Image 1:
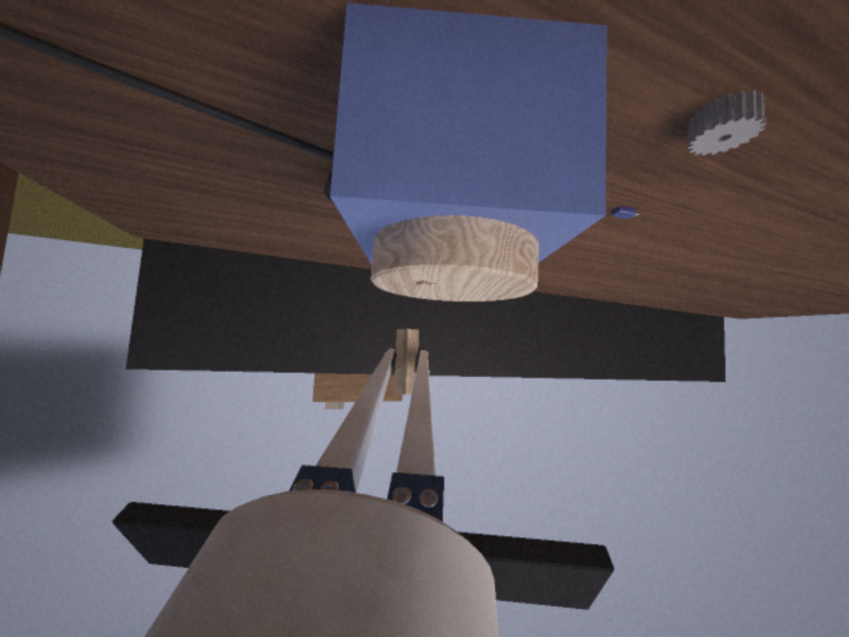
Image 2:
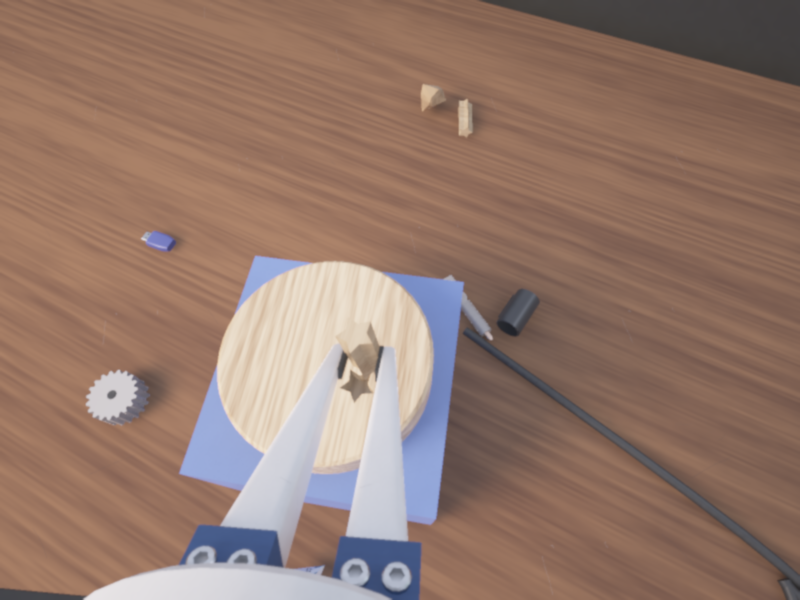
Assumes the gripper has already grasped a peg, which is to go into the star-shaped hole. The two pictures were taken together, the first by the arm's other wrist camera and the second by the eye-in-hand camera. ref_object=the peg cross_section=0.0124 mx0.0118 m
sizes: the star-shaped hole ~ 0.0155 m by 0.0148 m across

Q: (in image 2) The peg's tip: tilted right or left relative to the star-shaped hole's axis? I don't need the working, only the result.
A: Right

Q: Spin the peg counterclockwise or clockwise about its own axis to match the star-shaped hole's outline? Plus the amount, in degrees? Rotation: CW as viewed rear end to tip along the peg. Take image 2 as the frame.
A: Counterclockwise, 4°

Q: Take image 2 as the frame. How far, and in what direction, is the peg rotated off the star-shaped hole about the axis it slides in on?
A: 4 degrees clockwise

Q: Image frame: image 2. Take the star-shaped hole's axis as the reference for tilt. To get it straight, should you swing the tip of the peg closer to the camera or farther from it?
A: closer

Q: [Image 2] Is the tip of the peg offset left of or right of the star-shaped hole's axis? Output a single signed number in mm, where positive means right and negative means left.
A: 7.2

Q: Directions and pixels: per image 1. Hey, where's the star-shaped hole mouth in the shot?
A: (423, 283)

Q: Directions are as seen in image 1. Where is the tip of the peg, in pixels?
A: (407, 329)

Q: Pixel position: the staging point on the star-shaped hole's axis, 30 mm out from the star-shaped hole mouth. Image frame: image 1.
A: (420, 335)

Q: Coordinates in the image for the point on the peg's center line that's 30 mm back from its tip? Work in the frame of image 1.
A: (405, 383)

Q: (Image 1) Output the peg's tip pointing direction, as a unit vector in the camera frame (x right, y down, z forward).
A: [0.03, -0.99, 0.15]

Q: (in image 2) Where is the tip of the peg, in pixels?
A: (369, 364)

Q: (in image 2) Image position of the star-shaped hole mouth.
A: (357, 384)

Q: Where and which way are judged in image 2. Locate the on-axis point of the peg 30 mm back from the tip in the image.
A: (357, 339)

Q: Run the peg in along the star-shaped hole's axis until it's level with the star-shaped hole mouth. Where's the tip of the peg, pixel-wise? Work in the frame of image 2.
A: (374, 384)

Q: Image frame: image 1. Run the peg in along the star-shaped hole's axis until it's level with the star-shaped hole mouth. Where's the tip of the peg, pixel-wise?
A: (410, 282)

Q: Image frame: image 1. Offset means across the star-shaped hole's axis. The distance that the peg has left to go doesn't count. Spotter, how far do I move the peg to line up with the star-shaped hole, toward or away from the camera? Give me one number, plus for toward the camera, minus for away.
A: +1.5 mm

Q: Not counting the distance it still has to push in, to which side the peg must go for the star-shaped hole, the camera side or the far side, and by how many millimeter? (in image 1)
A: To the camera side, 1.5 mm.
